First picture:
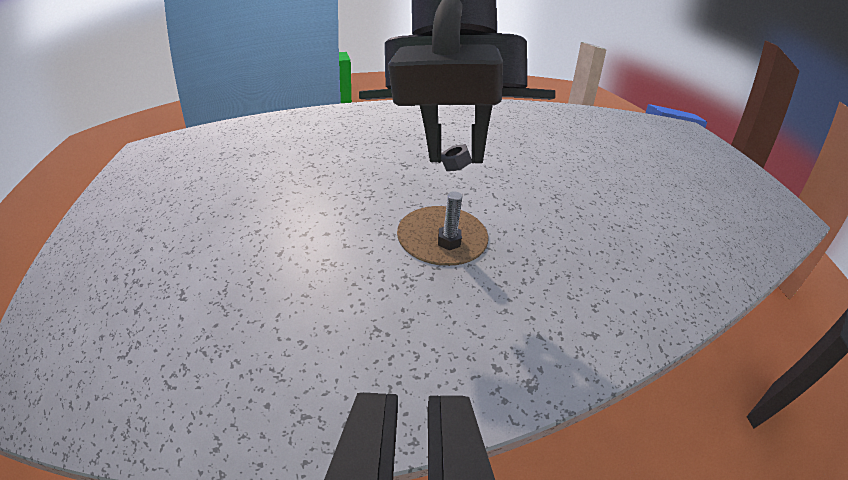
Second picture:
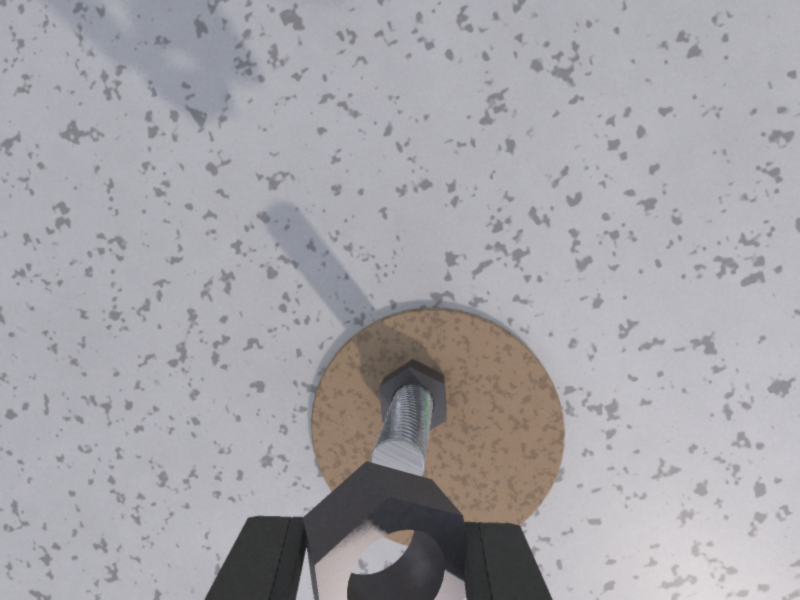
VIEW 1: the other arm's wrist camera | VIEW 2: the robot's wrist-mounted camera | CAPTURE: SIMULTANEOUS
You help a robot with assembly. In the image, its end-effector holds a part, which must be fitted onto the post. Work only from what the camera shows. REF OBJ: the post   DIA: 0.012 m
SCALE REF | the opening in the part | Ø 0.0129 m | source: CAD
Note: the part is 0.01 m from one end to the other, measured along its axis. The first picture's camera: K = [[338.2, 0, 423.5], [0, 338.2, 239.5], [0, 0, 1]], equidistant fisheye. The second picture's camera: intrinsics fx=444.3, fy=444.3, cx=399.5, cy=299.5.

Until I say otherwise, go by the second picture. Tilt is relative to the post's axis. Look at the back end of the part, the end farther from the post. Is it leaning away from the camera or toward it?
Toward it
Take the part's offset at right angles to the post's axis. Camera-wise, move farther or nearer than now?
Farther
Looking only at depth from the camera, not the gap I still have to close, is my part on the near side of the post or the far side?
It's on the near side.
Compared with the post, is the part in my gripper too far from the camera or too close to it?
It's too close to the camera.
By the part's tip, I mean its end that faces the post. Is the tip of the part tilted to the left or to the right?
The tip is tilted to the left.
